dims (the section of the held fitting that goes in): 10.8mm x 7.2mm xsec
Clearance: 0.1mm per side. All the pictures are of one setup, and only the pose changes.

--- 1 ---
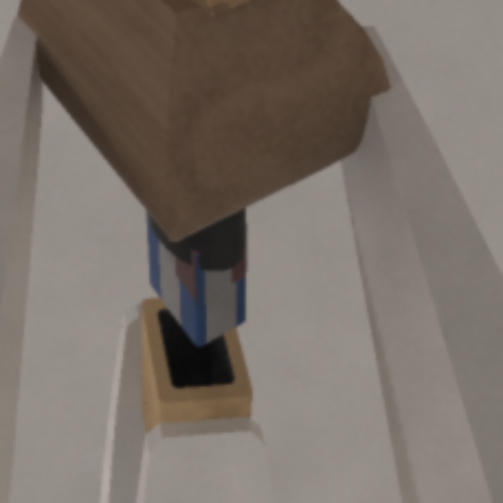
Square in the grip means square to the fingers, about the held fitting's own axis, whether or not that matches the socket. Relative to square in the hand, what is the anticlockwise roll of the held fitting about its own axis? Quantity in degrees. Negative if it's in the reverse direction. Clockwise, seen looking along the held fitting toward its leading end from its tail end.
32
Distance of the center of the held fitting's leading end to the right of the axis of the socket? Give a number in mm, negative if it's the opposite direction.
0
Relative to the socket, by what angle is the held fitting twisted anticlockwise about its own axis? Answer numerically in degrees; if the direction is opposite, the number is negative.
23
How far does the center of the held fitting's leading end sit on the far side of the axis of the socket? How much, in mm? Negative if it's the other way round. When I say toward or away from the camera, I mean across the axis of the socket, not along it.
0
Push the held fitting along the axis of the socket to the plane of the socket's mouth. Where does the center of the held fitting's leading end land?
[195, 345]

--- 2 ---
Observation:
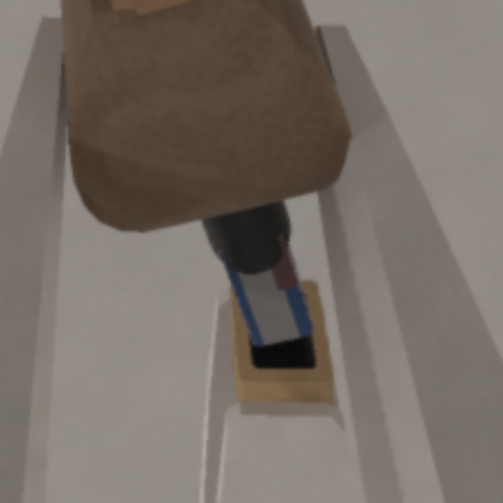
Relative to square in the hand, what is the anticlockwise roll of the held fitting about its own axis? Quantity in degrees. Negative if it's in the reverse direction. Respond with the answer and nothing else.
5
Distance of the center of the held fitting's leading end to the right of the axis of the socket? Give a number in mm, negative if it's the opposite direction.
0
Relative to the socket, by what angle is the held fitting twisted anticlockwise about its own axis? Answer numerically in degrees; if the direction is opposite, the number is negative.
5
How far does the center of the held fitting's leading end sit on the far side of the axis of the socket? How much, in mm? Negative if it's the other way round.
-5
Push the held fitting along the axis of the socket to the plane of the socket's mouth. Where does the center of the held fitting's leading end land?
[276, 360]

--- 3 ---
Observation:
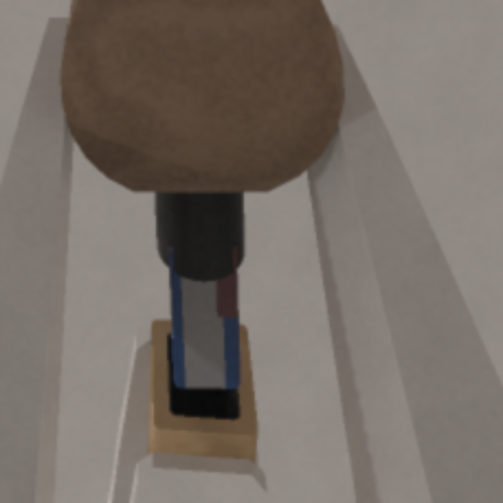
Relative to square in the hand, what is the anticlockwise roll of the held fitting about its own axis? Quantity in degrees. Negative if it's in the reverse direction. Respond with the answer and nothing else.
0
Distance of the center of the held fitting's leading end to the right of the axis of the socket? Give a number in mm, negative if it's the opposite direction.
0
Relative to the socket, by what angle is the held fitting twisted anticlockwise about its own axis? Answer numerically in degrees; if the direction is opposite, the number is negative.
0
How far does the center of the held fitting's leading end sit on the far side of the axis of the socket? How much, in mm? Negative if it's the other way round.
-2
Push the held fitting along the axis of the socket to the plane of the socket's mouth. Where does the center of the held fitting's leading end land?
[203, 385]

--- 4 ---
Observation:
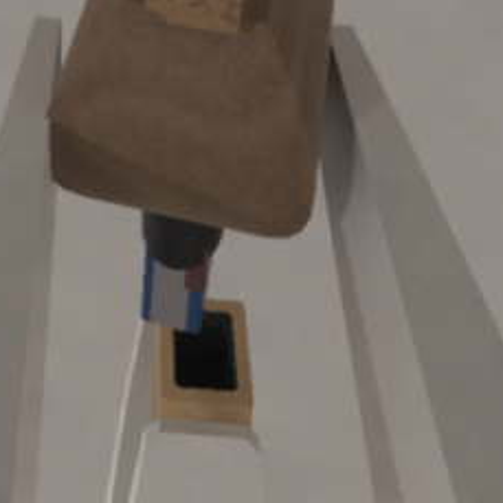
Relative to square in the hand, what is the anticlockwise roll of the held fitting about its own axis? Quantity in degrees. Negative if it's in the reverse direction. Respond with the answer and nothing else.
-11
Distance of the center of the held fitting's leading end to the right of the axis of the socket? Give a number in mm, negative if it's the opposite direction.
-4
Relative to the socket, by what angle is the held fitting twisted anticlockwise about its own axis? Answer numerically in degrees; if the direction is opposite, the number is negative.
-11
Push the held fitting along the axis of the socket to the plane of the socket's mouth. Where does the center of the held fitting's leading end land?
[173, 345]

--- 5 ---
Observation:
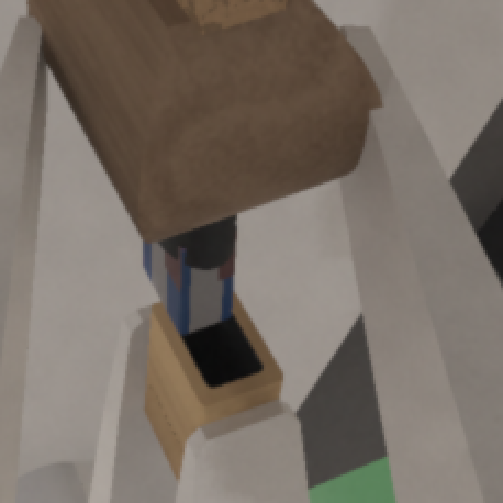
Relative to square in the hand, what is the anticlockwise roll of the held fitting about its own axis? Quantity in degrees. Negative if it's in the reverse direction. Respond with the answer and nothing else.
24
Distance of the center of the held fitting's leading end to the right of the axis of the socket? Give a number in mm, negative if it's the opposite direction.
-4
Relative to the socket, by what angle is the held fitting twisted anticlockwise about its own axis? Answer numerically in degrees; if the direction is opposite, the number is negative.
0
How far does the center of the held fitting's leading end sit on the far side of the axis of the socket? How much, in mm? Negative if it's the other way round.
1
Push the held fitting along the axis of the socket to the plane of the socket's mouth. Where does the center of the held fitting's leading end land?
[182, 330]

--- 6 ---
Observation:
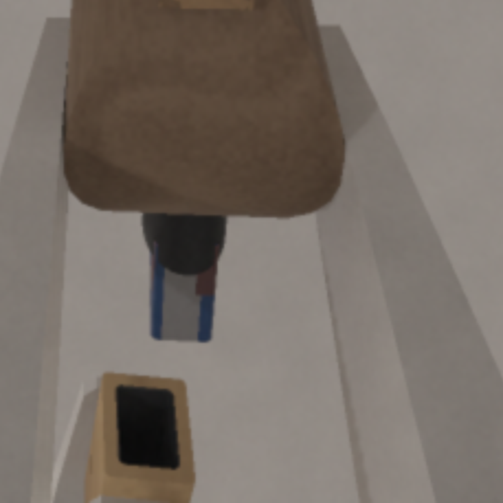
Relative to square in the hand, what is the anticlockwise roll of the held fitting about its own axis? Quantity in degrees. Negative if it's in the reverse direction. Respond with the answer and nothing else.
1
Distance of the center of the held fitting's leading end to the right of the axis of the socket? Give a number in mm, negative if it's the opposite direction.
1
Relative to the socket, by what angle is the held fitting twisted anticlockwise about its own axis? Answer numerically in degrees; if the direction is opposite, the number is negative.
-2
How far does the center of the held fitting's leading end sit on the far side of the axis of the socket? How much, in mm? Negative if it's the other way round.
2
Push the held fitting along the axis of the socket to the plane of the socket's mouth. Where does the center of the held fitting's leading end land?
[155, 416]

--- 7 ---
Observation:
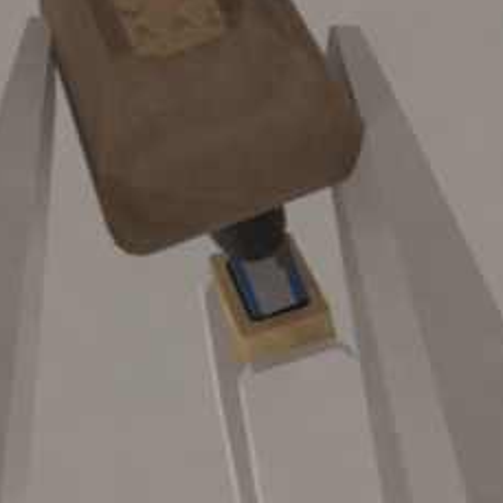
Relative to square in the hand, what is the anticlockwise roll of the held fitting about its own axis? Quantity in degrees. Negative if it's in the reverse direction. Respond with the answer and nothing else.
16
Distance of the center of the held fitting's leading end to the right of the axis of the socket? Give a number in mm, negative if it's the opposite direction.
0
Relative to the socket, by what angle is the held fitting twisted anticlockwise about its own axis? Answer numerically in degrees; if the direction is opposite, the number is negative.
-1
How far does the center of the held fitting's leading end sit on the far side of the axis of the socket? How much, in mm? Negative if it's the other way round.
-2
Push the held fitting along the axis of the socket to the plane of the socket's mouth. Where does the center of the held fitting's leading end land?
[271, 294]
